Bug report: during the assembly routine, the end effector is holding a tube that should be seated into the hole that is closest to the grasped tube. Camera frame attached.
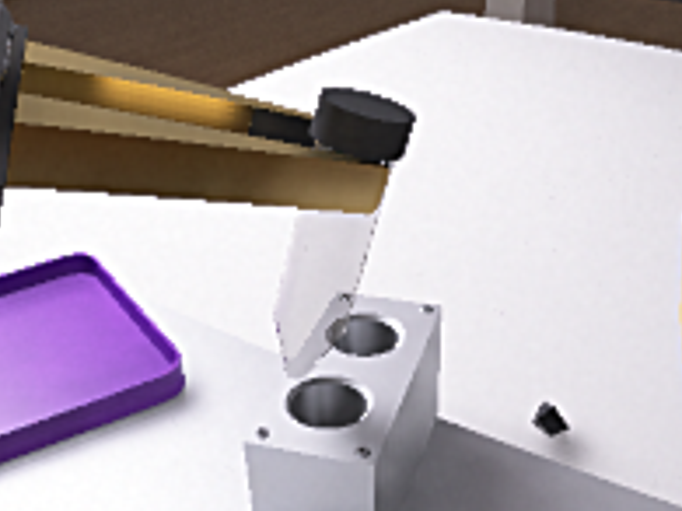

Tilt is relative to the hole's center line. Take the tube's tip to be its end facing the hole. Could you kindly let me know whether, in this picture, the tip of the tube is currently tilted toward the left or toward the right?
The tip is tilted toward the left.
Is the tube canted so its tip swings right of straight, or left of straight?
Left
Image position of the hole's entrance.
[328, 401]
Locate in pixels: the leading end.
[295, 374]
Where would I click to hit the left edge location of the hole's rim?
[289, 403]
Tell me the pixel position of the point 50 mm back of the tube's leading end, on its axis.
[326, 257]
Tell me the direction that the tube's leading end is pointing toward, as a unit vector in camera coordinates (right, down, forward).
[-0.27, 0.88, 0.39]
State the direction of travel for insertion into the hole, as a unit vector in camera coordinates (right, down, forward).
[0.00, 0.88, 0.47]
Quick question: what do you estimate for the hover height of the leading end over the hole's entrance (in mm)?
9.9 mm
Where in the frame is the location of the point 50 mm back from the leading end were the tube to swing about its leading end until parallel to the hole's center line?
[287, 256]
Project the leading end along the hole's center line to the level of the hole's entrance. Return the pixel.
[297, 396]
